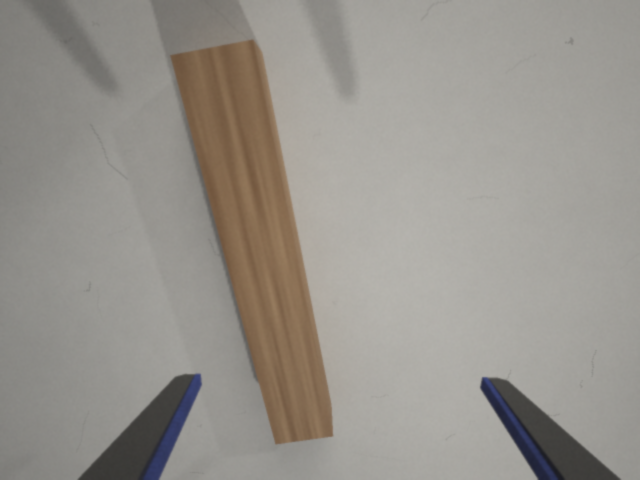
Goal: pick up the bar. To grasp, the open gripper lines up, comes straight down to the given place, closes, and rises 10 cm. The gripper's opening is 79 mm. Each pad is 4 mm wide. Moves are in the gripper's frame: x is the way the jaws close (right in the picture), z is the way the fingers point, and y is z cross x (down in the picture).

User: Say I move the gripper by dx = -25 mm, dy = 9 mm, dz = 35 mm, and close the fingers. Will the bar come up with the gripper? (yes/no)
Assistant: no
